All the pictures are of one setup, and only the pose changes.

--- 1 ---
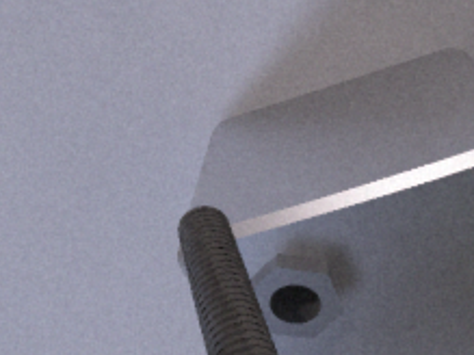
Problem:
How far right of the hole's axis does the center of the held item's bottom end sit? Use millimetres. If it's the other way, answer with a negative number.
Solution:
-15.9
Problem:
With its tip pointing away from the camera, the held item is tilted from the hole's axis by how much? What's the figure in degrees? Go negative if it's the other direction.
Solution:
4
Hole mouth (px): (295, 304)
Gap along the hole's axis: 9.4 mm

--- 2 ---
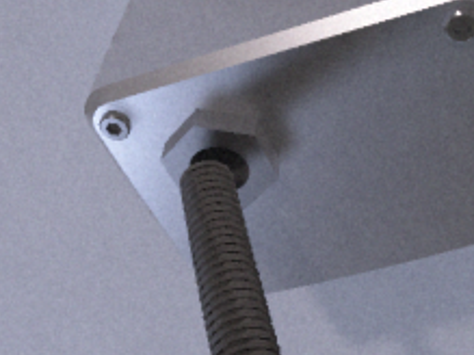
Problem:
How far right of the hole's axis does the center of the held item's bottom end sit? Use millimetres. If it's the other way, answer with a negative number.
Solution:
-1.6
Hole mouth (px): (219, 170)
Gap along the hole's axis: 3.1 mm

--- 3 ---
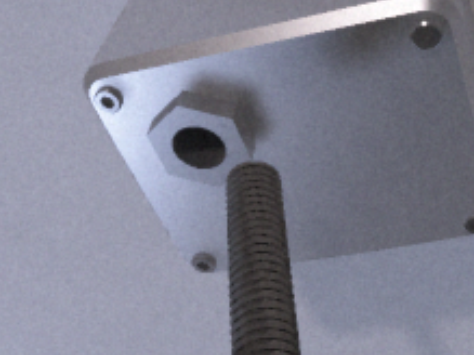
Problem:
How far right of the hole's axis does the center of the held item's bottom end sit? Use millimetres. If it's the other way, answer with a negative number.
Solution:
9.1
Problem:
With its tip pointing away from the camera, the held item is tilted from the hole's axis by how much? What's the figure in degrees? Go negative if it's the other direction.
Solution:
4
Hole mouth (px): (198, 148)
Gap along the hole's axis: 10.9 mm

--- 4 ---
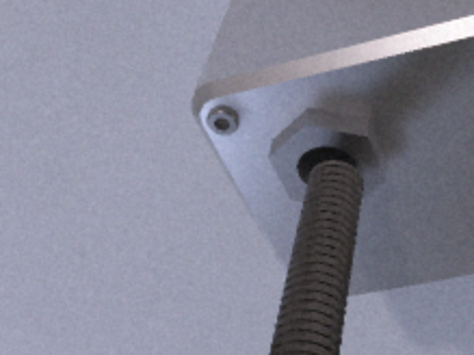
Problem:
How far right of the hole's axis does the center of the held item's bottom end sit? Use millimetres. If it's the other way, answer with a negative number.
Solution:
1.5
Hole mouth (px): (327, 169)
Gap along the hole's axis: 2.7 mm

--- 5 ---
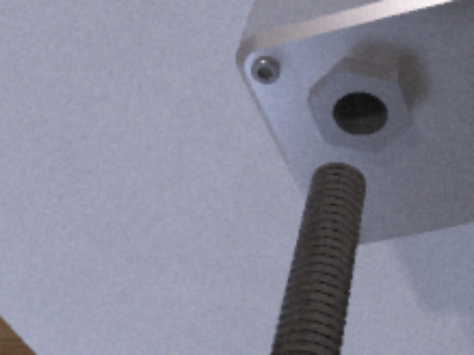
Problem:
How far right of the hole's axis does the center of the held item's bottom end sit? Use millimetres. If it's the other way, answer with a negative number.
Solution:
-2.1
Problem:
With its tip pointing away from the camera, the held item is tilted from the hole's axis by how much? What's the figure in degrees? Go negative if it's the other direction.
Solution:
0
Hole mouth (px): (360, 114)
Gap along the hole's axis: 16.8 mm

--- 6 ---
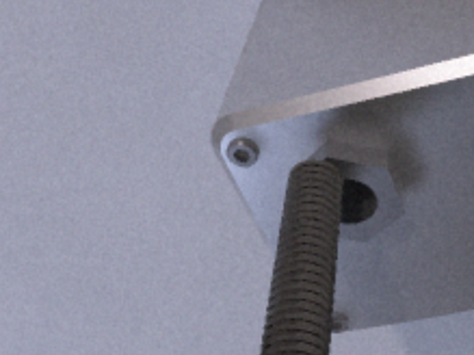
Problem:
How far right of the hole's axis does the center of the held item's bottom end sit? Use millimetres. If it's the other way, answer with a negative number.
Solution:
-4.8
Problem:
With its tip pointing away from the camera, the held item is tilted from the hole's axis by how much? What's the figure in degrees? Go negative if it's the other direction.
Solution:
-3
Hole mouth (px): (347, 202)
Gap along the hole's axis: 0.3 mm

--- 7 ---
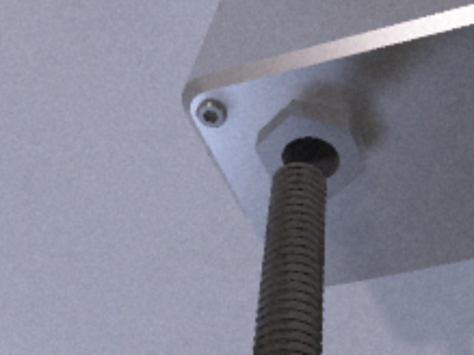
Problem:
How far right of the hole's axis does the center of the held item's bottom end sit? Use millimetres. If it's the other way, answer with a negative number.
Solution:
-1.2
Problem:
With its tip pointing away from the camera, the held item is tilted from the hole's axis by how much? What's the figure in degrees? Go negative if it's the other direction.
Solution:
1
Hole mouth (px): (310, 159)
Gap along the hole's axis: 7.8 mm

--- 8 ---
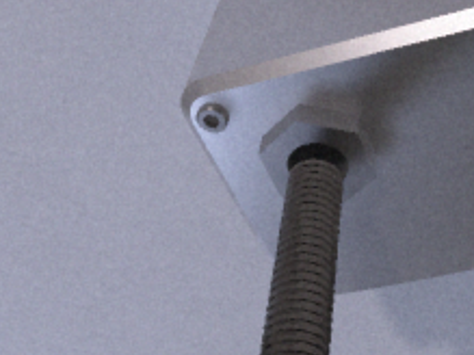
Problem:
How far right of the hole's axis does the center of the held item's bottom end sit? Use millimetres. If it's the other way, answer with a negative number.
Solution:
0.0
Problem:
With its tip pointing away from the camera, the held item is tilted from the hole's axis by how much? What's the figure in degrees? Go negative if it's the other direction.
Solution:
0
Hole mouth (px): (317, 166)
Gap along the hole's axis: 2.6 mm
